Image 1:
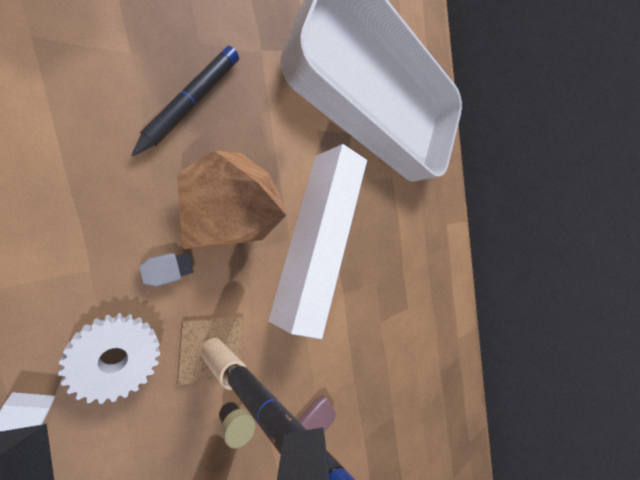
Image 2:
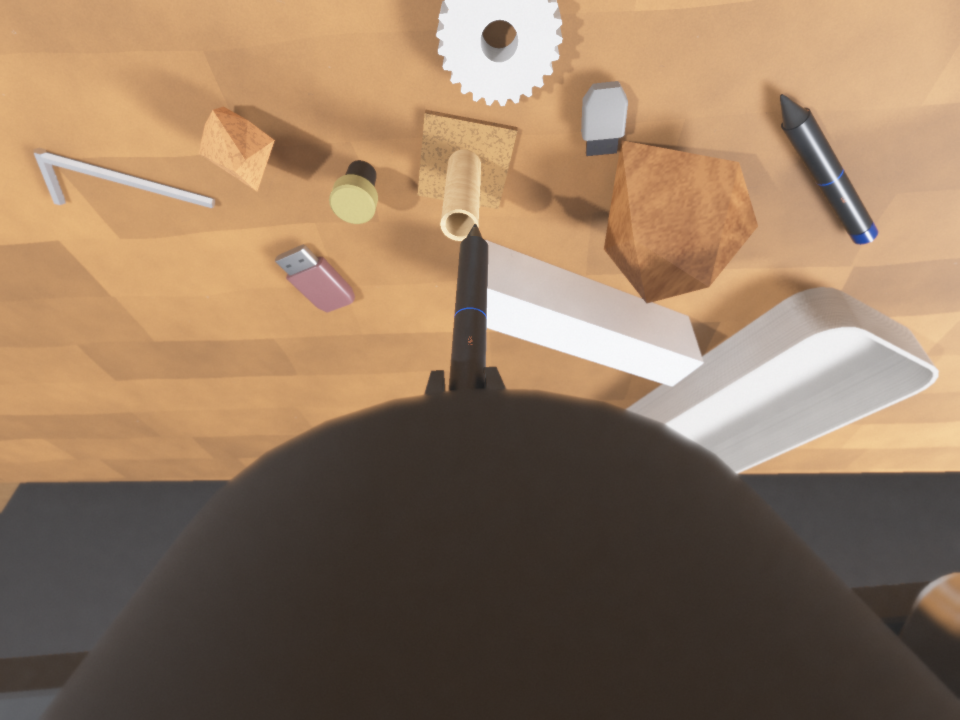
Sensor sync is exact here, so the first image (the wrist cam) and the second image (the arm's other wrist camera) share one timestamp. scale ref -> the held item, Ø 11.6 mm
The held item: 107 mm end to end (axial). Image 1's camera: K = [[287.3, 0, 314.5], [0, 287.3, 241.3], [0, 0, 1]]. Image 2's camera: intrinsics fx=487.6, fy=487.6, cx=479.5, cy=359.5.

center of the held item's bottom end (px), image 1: (229, 366)
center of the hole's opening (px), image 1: (233, 375)
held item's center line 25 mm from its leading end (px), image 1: (245, 385)
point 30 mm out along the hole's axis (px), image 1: (253, 398)
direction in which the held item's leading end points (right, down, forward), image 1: [-0.56, 0.00, 0.83]
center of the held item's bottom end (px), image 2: (475, 224)
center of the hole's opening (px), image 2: (459, 225)
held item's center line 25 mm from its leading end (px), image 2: (473, 264)
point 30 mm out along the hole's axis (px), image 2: (455, 273)
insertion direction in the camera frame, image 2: [0.03, -0.79, 0.61]
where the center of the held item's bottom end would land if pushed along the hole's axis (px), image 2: (475, 221)
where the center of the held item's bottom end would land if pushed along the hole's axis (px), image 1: (228, 365)

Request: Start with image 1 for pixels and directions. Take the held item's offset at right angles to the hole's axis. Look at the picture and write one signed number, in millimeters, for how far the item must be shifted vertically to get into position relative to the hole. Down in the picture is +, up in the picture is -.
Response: +7 mm

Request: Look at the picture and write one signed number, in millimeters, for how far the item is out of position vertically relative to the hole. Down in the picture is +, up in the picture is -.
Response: -7 mm

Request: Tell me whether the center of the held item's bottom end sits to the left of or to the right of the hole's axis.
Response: left

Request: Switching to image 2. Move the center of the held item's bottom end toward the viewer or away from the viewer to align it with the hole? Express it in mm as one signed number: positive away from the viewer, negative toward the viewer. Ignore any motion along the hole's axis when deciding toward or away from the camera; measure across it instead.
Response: 3
